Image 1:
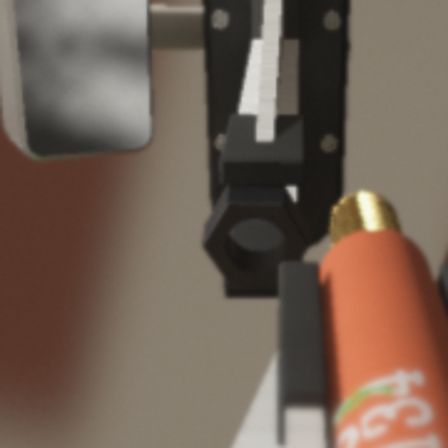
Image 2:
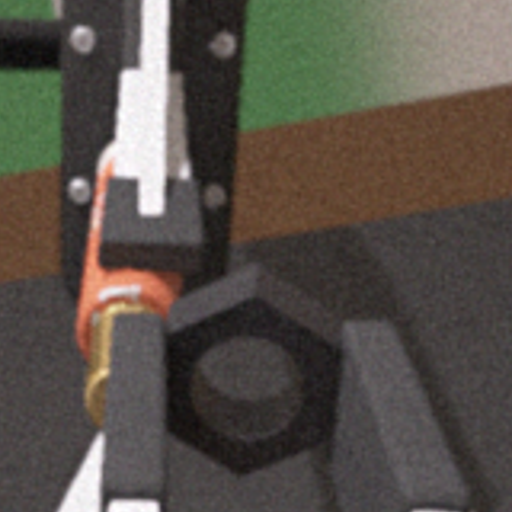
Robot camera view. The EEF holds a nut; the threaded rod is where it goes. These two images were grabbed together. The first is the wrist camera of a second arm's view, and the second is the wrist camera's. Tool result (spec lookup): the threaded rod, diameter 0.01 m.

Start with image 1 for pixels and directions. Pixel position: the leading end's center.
(255,246)

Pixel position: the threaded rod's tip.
(363,223)

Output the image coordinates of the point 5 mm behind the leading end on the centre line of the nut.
(256,233)

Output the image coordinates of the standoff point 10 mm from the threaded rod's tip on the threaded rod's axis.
(359,200)

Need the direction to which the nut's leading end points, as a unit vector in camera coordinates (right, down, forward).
[0.01, 0.57, -0.82]

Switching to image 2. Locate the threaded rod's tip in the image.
(126,402)

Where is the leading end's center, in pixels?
(250,352)

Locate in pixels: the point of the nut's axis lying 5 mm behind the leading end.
(248,373)

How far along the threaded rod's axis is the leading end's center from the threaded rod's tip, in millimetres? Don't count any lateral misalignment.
20.9 mm

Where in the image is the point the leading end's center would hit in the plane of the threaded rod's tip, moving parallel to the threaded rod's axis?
(236,277)

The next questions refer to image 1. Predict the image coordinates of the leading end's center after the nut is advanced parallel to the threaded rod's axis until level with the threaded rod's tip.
(251,298)

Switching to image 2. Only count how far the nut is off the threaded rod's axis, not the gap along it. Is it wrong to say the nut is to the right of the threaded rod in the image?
No

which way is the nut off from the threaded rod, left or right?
right

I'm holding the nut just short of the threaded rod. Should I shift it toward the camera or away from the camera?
I should shift it away from the camera.

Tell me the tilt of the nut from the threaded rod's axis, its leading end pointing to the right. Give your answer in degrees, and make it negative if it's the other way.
6

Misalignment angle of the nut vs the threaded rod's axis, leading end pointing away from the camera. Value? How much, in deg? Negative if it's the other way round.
1
